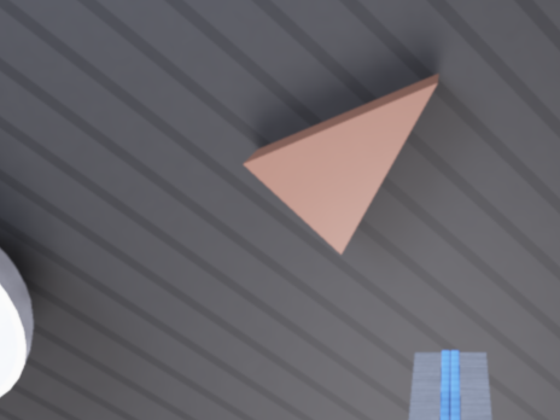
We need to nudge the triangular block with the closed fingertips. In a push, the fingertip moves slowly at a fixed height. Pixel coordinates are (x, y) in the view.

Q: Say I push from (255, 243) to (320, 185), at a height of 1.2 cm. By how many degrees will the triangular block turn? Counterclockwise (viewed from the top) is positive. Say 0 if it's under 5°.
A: 0
